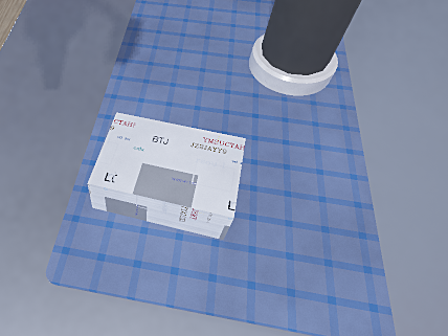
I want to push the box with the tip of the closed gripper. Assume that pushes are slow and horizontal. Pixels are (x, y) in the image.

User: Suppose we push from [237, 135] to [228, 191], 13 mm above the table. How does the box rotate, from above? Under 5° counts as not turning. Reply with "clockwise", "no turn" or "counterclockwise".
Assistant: clockwise

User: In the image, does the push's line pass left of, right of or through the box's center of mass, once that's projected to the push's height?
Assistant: Right of it

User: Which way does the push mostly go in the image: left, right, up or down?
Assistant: down
